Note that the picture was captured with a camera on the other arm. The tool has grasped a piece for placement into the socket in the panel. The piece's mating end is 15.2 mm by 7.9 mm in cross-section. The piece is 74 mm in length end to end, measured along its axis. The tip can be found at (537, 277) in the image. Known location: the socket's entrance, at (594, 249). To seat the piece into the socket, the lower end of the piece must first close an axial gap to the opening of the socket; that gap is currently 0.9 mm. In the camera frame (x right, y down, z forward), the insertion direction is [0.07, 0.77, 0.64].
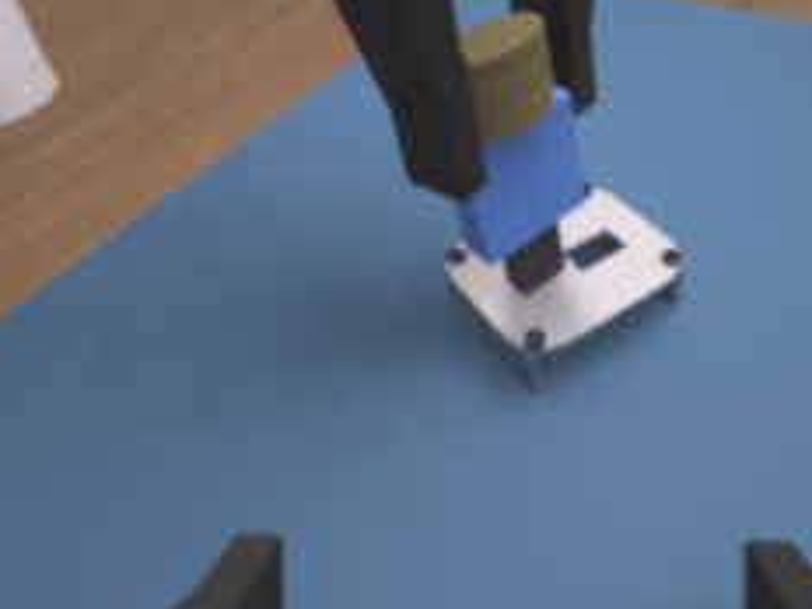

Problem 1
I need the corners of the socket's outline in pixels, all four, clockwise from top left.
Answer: (560, 253), (606, 227), (628, 246), (582, 272)
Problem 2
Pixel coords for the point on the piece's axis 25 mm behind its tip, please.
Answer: (523, 207)
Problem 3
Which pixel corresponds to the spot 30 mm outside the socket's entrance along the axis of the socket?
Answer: (595, 168)
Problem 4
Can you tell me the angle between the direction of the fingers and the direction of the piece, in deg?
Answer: 4
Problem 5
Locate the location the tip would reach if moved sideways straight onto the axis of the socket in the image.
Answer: (594, 247)
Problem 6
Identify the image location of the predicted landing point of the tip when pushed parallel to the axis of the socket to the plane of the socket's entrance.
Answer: (537, 279)
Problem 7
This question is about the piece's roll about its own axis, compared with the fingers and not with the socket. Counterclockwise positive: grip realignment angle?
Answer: +12°
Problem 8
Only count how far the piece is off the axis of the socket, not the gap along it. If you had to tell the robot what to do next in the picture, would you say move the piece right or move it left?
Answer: I'd say move it right.
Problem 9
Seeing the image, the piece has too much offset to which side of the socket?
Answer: The left
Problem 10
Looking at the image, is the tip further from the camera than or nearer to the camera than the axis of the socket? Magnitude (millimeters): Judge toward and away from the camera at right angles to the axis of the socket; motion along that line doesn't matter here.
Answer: 12 mm nearer
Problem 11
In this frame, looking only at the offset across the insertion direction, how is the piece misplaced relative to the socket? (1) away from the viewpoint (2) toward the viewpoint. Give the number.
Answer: 2
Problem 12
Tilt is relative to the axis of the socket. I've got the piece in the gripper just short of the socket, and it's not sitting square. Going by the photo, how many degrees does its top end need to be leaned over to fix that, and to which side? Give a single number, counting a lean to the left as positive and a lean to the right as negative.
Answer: -6°
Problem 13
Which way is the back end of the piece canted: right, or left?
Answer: It's canted left.
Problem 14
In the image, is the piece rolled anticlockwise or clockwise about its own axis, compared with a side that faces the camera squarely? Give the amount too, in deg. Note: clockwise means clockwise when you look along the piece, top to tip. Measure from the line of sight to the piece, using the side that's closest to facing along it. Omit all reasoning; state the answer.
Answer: 33 degrees anticlockwise
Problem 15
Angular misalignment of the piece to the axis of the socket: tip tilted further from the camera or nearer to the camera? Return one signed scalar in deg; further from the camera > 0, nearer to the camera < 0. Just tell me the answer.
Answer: -2
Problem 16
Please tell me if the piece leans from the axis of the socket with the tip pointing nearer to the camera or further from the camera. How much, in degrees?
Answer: 2 degrees nearer
